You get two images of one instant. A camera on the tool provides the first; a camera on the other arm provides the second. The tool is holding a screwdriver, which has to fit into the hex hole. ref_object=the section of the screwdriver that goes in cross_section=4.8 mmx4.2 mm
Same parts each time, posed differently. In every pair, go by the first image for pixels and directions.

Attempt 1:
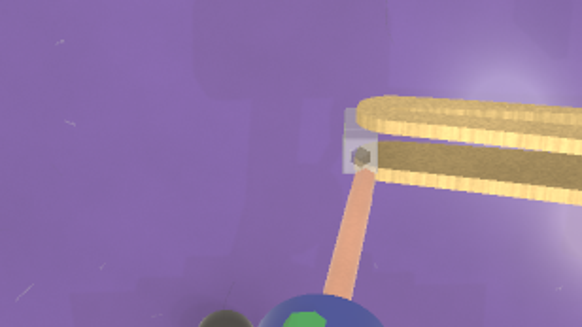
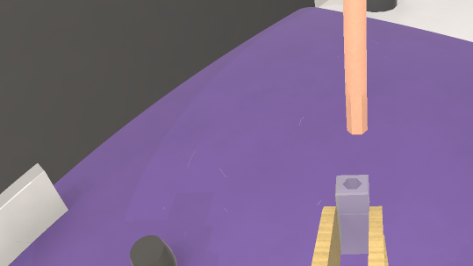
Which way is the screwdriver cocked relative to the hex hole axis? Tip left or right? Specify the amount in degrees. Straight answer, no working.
right, 5 degrees

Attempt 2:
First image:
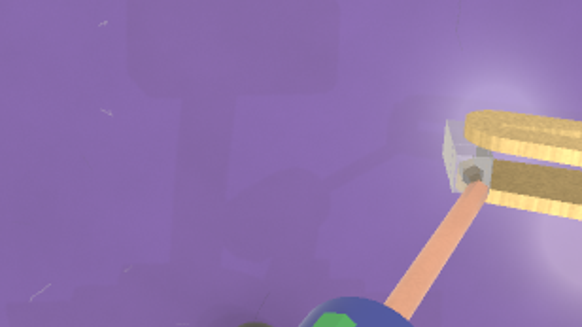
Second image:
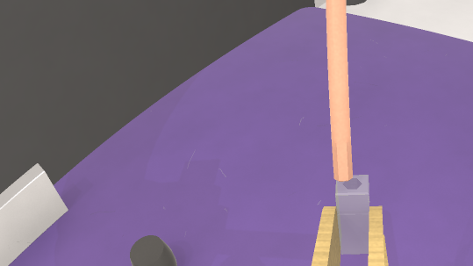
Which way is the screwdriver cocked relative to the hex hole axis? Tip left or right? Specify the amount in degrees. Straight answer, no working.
right, 20 degrees
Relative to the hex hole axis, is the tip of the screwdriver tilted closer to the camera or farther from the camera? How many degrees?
farther, 8 degrees
